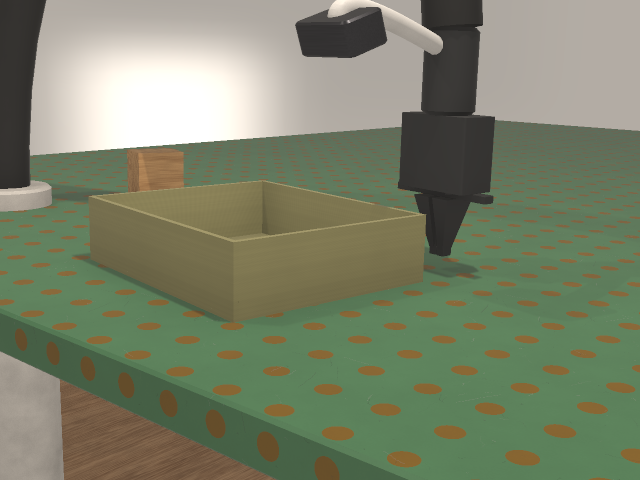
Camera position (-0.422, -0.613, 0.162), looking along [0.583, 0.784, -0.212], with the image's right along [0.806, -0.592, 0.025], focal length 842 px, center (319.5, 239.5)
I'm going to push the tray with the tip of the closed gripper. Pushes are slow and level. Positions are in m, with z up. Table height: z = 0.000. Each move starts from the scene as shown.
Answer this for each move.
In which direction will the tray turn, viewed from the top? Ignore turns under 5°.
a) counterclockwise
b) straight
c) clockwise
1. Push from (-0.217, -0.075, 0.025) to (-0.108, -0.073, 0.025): b
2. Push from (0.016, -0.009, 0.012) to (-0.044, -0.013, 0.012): a
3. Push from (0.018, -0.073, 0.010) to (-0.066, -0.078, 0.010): b
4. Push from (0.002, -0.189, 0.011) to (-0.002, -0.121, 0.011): a
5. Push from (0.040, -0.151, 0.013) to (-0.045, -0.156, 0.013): c
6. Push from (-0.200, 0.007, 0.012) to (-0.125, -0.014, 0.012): c
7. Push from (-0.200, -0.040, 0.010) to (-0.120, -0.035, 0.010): c
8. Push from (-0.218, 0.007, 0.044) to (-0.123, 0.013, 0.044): c
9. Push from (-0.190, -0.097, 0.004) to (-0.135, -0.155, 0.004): a
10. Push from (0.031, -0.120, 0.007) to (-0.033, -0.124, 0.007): c
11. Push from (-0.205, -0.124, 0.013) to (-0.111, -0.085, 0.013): b
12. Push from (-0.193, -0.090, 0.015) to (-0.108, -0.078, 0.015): b
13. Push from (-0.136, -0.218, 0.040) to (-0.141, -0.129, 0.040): c
